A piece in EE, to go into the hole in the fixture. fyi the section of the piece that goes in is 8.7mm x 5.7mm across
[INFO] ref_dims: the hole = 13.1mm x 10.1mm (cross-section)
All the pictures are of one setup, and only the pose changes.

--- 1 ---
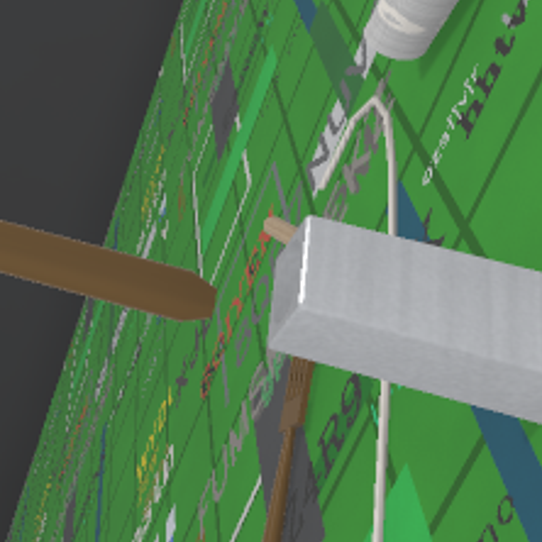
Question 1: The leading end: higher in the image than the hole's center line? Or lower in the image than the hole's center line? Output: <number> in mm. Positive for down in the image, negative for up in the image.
6.0

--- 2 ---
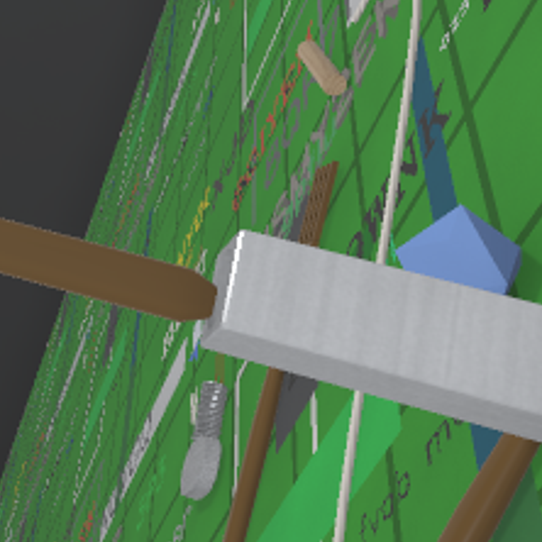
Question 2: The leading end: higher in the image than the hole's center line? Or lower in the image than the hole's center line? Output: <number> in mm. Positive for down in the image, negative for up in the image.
2.4

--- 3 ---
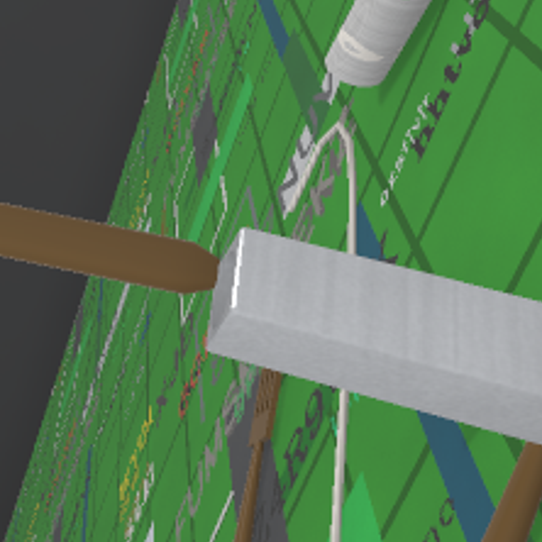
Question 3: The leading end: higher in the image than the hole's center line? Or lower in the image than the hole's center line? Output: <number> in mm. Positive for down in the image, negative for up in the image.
-2.0

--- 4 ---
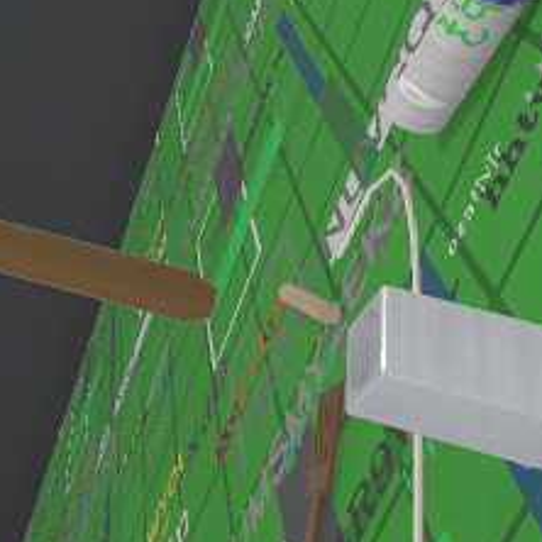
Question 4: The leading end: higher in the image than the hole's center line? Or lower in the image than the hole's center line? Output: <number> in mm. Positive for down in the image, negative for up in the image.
-0.8
